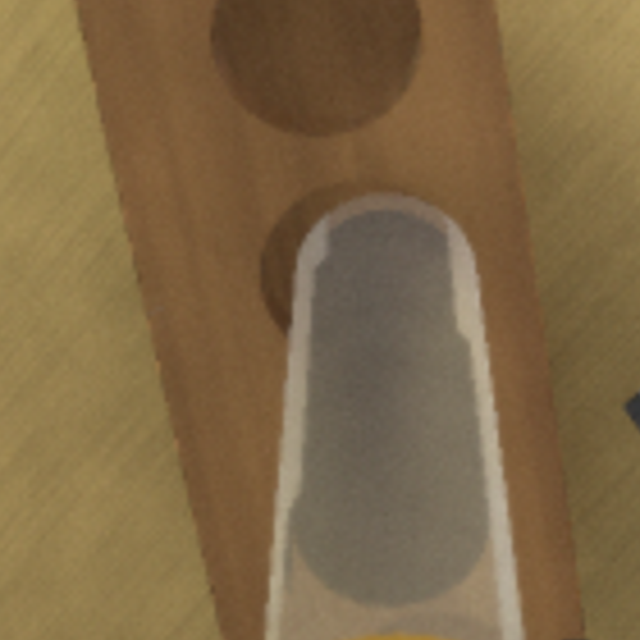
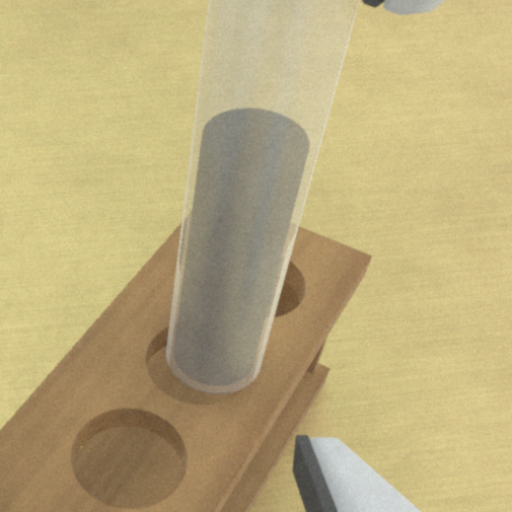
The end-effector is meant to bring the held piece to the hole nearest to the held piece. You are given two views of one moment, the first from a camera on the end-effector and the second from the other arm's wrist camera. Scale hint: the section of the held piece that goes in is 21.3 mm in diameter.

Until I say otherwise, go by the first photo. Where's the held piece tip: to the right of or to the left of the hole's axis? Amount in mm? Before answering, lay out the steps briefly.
Tip at x=385, y=275, hole at x=361, y=275
Gap along the axis ≈ 2.6 mm
Pushed straight in, it lands at x=385, y=267
Its miss has a component of 24.7 px to the right
Scale that way ≈ 8.36 px/mm
Offset = 24.7 / 8.36 = 3.0 mm
So: Right, 3.0 mm

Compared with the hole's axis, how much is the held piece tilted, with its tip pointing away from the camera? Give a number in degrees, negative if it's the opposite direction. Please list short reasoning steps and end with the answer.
If it were straight, the held piece would be seen about 23° from end-on
It's seen about 22° from end-on
Its rear end leans 23 - 22 = 1° nearer to the camera, so its tip points further from the camera
So: +1

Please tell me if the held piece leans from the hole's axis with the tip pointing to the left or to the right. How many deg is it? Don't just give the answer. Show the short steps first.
Tip at x=385, y=275
50 mm back along its center line: x=390, y=473
If it were straight, that would be at x=389, y=477
The difference has a component of 1.2 px to the right
At about 10.43 px/mm, that's 1.2 / 10.43 = 0.1 mm
Its rear end leans asin(0.1 / 50) = 0° that way
So: 0°

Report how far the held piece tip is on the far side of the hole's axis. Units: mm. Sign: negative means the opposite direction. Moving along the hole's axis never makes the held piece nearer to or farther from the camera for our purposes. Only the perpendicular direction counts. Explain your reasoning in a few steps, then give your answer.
The first photo: tip at x=385, y=275, hole at x=361, y=275
The second photo: tip at x=212, y=358, hole at x=198, y=361
Let g be the gap along the axis, d the offset away from the first photo's camera, and s the offset to the right in the first photo
s ≈ 3.0 mm
In the first photo it looks -0.1 mm out along the axis: 0.39 g + 0.92 d - 0.01 s = -0.1
In the second photo it looks 1.2 mm out along the axis: 0.62 g - 0.67 d - 0.4 s = 1.2
Solving: g = 2.6 mm, d = -1.2 mm
So: -1.2
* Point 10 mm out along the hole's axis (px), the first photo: x=360, y=309
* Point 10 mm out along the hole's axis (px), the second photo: x=203, y=333
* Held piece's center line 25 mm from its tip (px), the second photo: x=227, y=281
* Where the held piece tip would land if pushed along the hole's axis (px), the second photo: x=211, y=365
